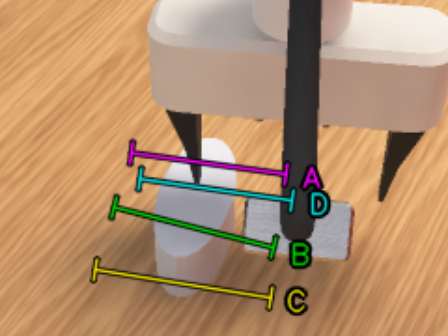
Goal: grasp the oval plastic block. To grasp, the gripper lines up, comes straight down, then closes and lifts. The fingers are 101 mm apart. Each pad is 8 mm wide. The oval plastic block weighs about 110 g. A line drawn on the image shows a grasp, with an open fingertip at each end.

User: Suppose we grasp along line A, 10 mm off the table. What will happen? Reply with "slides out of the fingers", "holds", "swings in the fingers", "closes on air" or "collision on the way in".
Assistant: slides out of the fingers
